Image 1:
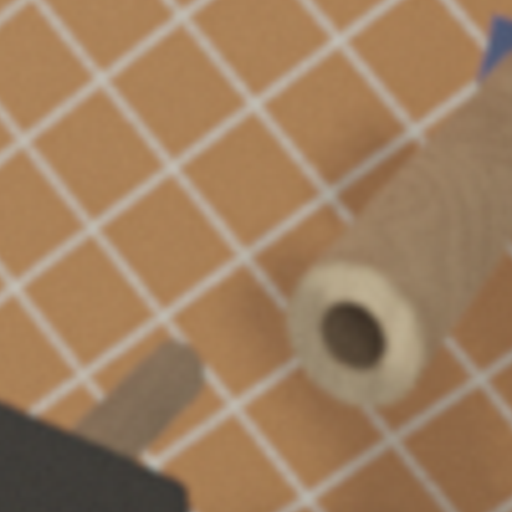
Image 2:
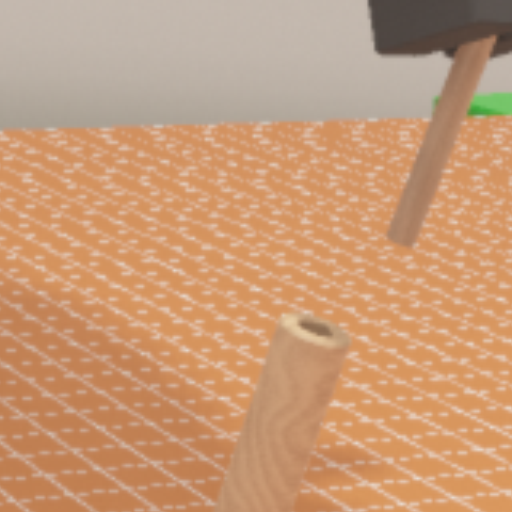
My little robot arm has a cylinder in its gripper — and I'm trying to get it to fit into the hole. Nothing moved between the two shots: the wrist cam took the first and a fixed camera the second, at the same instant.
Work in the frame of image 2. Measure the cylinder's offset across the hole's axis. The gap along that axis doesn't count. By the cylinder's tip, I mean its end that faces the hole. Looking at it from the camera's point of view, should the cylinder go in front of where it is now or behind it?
behind

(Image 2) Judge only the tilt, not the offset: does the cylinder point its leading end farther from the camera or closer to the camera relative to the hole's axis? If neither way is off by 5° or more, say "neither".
neither

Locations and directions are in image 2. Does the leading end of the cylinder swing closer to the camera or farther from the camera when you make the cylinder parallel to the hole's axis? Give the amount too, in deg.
0.5° farther

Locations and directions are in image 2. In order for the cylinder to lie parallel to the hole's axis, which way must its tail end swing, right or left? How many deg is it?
1.5° left
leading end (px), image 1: [178, 369]
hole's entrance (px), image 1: [352, 336]
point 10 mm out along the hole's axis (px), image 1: [309, 390]
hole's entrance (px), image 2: [316, 328]
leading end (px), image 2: [400, 240]
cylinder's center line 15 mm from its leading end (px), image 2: [438, 142]
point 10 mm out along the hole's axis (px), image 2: [337, 265]
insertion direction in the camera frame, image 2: [-0.27, 0.89, 0.36]
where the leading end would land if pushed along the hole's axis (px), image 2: [360, 351]
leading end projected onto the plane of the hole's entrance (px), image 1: [264, 280]
